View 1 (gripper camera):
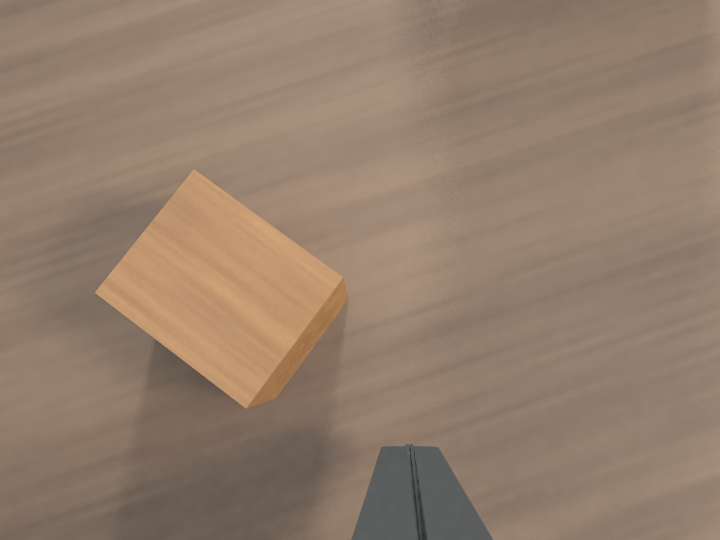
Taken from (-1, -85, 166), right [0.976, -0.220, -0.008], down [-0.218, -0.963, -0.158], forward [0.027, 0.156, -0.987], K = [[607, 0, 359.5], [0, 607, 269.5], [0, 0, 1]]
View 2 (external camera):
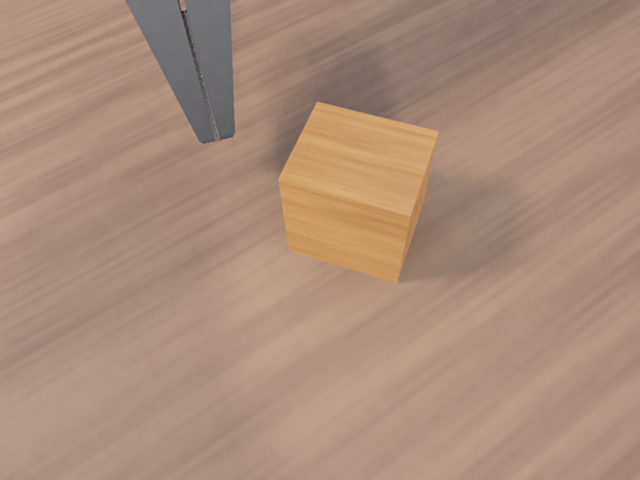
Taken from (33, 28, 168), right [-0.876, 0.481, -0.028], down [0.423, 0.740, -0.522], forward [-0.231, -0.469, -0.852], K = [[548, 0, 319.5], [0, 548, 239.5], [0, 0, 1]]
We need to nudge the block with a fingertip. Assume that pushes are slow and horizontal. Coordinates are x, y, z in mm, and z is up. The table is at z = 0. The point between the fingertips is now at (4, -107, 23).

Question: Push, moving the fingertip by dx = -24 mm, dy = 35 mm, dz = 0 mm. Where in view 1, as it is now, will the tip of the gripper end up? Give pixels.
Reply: (277, 331)

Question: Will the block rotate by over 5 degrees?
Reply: No.

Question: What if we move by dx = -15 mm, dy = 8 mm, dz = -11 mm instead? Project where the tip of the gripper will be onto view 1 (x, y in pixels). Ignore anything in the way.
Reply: (339, 429)
